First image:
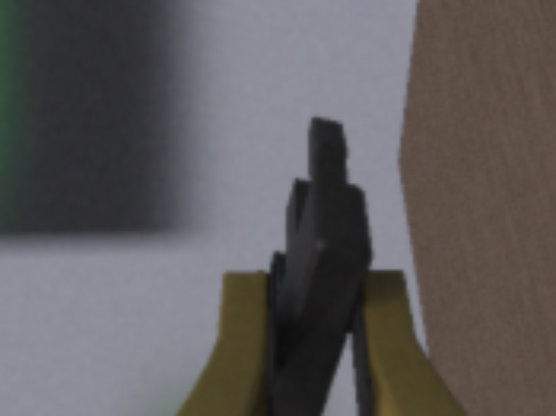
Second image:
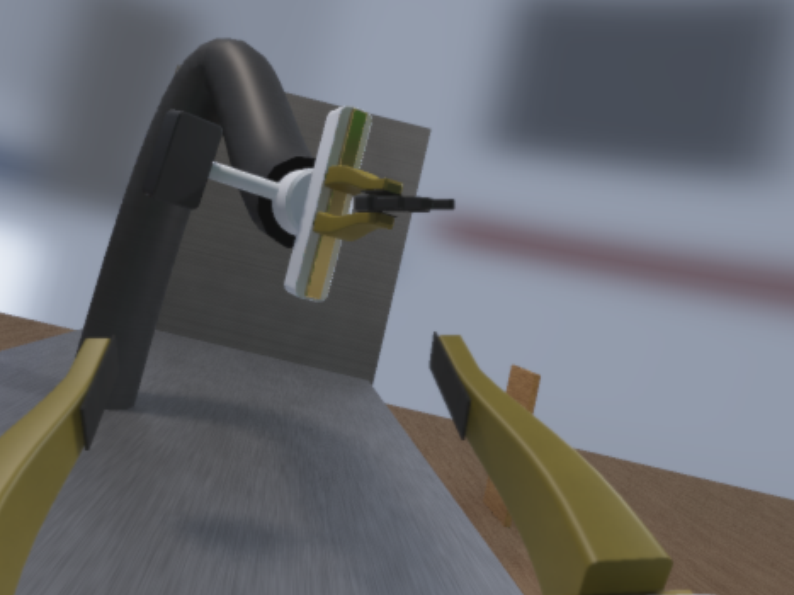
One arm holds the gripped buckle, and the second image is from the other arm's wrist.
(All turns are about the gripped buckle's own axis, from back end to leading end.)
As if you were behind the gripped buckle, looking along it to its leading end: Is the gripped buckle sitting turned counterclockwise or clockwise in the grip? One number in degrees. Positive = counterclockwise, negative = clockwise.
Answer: -14

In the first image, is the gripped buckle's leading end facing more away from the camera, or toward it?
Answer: Away

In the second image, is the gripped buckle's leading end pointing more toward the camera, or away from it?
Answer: Toward

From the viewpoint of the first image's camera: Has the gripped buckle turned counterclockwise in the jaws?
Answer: No
